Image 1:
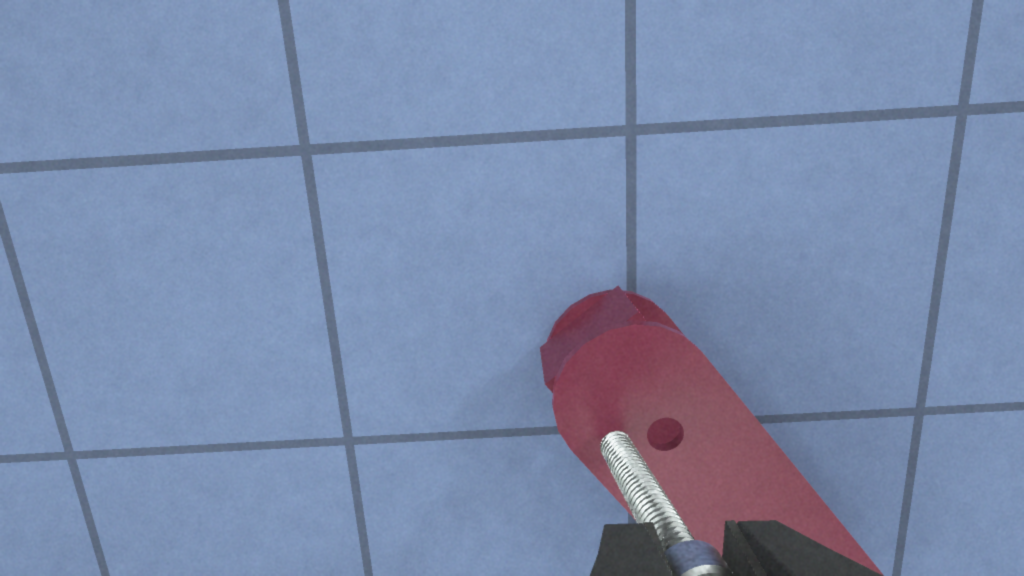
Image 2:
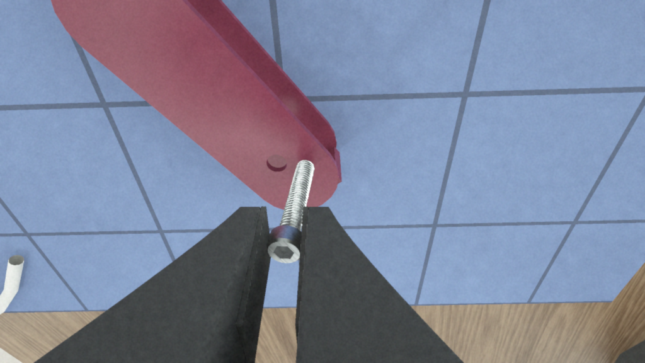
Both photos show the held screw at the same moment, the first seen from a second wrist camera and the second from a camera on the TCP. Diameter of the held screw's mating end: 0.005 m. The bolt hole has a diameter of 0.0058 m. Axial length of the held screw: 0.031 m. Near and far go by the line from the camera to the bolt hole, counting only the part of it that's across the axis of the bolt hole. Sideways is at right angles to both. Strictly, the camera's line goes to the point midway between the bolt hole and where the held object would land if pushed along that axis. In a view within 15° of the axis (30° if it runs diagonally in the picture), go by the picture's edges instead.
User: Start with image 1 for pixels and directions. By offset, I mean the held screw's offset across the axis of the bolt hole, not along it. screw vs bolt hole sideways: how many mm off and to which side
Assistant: 7.8 mm, left
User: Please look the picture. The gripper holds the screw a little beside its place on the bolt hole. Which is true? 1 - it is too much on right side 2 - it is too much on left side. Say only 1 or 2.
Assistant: 2
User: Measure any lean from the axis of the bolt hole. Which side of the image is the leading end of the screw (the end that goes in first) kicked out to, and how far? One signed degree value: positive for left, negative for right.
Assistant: 6.3°
